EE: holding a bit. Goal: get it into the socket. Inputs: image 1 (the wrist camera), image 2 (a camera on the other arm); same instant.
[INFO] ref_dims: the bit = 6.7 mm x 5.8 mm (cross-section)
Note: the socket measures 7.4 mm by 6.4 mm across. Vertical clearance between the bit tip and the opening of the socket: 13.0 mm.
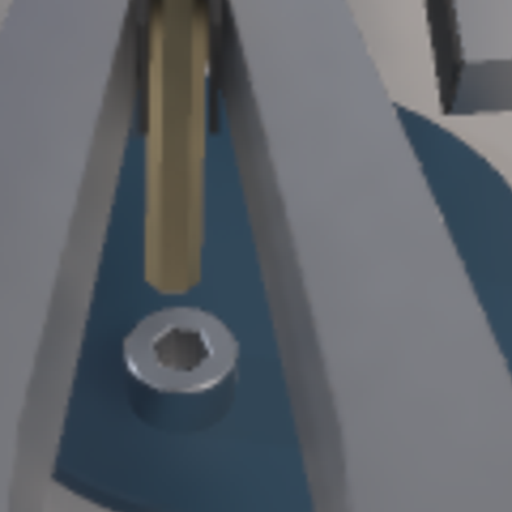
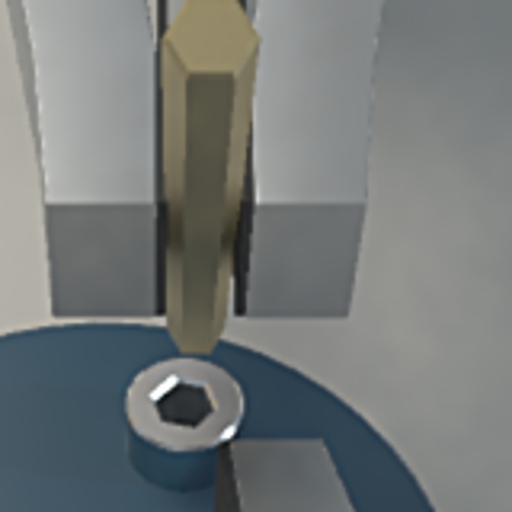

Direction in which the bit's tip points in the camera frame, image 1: [-0.02, 0.99, 0.16]
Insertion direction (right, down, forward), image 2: [0.05, 0.55, 0.83]
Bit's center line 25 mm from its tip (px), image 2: [198, 271]
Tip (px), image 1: [172, 283]
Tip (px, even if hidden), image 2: [195, 329]
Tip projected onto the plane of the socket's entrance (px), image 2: [192, 397]
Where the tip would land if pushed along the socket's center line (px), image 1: [173, 351]
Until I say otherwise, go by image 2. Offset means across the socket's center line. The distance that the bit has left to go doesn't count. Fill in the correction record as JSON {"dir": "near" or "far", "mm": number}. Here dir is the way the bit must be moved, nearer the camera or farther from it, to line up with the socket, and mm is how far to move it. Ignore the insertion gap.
{"dir": "near", "mm": 1}
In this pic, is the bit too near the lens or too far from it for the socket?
Too far
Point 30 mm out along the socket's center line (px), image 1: [181, 179]
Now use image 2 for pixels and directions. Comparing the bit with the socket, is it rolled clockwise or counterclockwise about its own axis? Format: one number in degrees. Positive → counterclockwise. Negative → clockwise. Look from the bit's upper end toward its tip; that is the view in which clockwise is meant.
13
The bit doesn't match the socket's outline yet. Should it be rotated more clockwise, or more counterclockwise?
It should be rotated more clockwise.
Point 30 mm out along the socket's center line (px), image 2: [191, 233]
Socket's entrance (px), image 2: [184, 402]
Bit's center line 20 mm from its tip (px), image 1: [175, 125]
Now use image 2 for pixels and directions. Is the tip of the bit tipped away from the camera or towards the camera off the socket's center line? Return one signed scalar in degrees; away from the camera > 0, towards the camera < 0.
26
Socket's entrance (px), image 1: [181, 347]
